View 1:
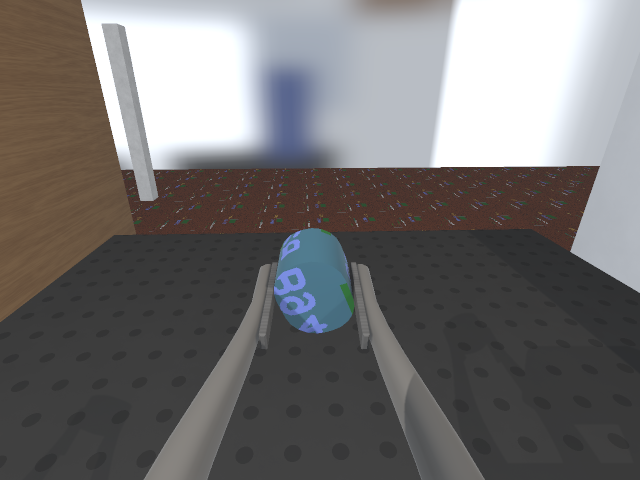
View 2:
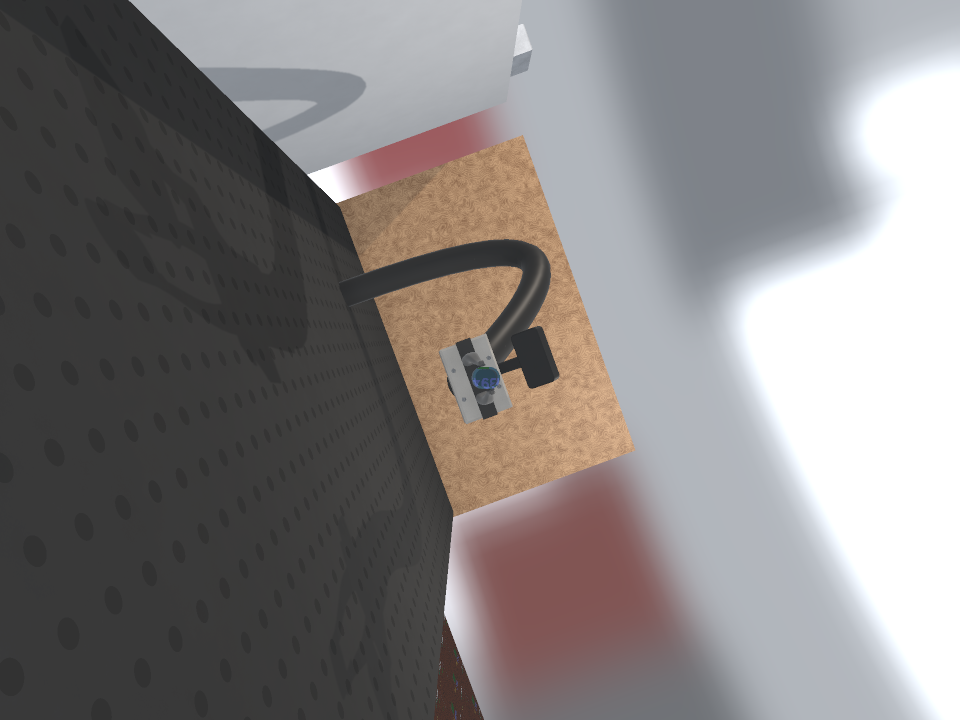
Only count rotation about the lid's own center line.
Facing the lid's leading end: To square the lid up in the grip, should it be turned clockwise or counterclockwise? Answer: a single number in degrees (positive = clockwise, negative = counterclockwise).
-21.2
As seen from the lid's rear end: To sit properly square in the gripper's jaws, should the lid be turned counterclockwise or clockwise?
Clockwise
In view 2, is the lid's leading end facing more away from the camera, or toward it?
Toward
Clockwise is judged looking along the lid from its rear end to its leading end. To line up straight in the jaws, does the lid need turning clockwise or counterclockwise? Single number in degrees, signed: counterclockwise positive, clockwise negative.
-21.2
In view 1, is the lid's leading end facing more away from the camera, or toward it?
Away
